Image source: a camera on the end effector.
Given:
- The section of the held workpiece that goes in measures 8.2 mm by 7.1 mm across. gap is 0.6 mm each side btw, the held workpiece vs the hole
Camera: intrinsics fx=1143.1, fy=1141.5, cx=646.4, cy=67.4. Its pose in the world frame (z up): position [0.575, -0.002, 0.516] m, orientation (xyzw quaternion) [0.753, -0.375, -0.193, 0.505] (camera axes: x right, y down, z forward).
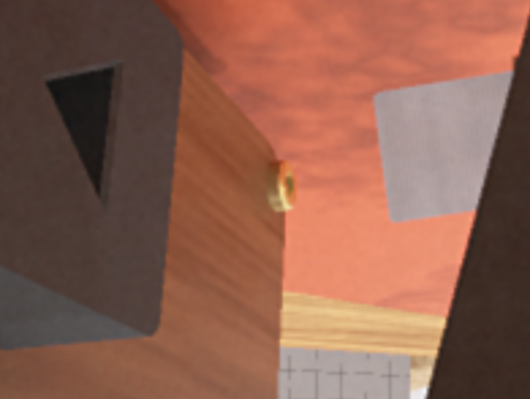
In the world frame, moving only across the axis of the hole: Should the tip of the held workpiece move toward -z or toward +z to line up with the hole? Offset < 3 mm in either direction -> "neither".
-z
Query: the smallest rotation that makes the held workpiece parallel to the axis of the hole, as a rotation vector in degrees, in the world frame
[-1, -1, -6]
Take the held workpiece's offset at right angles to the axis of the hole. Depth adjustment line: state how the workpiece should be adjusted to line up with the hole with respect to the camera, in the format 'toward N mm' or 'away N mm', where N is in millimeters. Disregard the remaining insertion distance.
away 2 mm
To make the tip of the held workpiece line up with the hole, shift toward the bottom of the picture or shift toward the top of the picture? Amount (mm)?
4 mm up
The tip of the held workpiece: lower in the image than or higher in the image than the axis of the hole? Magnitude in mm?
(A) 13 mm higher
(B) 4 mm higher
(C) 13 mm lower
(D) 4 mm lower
D
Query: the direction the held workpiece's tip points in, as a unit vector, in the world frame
[-0.74, 0.67, 0.03]
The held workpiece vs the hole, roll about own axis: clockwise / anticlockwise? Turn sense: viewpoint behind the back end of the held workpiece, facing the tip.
Clockwise
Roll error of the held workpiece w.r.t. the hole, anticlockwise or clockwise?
Clockwise
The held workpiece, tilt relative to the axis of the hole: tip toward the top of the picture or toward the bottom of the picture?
Down
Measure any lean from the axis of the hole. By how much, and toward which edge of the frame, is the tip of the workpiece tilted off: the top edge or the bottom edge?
4° toward the bottom edge
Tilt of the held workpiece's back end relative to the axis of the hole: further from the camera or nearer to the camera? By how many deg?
5 degrees nearer
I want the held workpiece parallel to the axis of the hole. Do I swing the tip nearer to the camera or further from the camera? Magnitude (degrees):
5 degrees nearer
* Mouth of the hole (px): [93, 116]
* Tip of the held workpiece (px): [392, 158]
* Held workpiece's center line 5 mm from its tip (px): [467, 146]
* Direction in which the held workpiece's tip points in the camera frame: [-0.98, 0.16, 0.08]
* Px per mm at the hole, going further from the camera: 7.2
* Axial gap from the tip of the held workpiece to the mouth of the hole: 20 mm
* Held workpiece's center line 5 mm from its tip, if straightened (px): [469, 151]
